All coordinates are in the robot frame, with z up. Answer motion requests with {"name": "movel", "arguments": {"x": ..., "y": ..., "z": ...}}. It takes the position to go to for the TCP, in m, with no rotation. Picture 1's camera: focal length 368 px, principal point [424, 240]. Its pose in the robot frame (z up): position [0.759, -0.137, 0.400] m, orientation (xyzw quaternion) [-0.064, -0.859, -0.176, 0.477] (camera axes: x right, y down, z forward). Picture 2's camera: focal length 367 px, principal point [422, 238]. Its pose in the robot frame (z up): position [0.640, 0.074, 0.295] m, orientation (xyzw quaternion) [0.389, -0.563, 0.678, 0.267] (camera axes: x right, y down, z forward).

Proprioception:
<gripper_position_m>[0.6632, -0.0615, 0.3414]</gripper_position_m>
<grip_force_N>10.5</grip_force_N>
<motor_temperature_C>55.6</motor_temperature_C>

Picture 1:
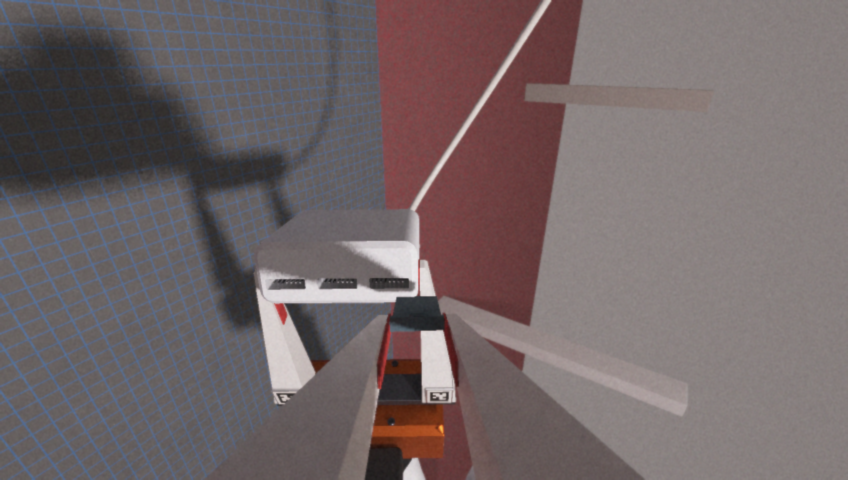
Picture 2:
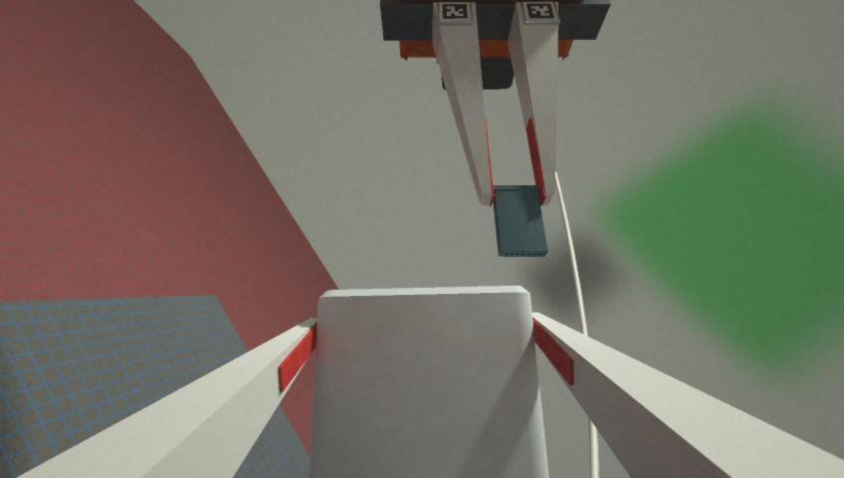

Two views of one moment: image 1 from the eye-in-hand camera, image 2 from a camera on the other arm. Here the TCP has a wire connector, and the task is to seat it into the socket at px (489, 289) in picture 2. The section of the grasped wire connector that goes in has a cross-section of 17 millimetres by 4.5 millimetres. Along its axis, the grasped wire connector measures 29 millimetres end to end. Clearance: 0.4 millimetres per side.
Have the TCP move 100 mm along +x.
{"name": "movel", "arguments": {"x": 0.7632, "y": -0.0615, "z": 0.3414}}
